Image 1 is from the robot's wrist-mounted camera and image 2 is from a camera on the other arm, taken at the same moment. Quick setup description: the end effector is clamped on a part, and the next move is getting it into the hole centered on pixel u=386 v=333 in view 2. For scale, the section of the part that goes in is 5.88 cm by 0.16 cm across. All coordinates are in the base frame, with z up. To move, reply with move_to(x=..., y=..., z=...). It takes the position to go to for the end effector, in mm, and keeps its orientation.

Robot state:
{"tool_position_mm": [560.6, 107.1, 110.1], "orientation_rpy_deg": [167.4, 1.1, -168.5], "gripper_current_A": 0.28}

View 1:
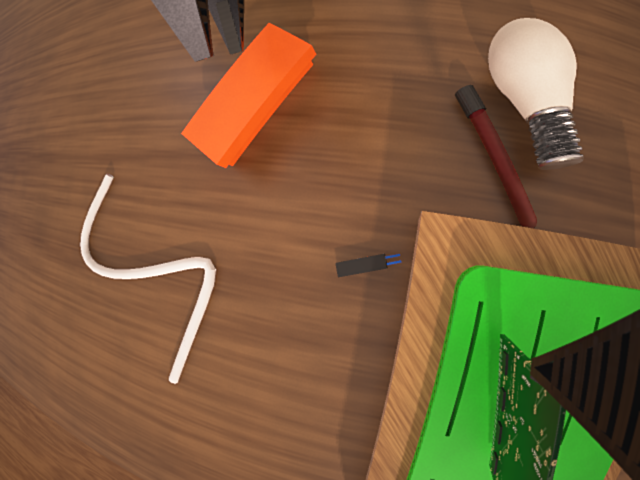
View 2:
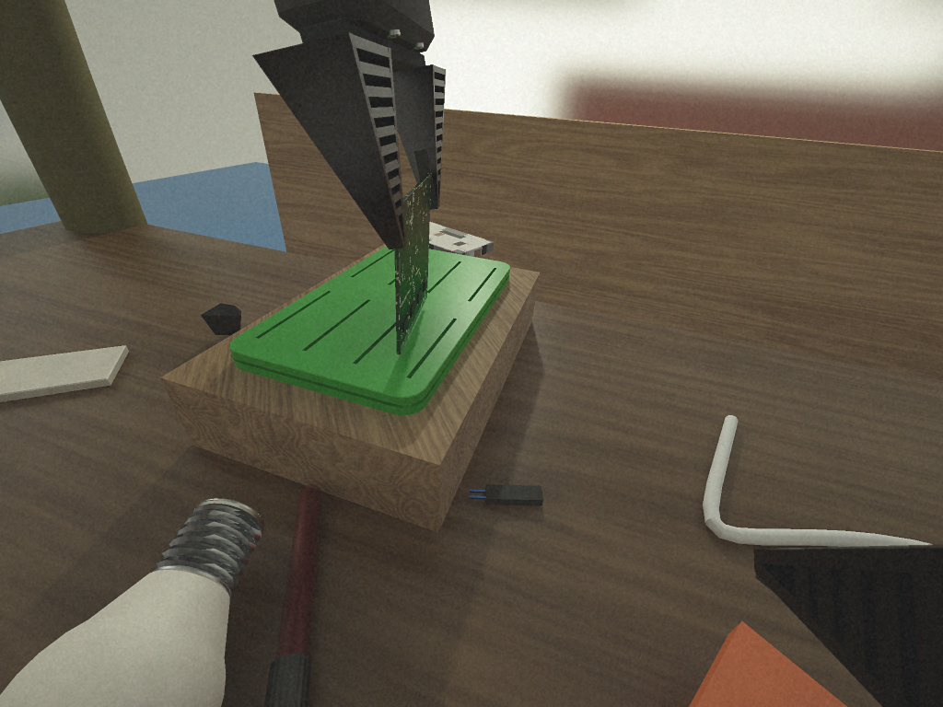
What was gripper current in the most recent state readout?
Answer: 0.28 A
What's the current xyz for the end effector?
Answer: [560.6, 107.1, 110.1]
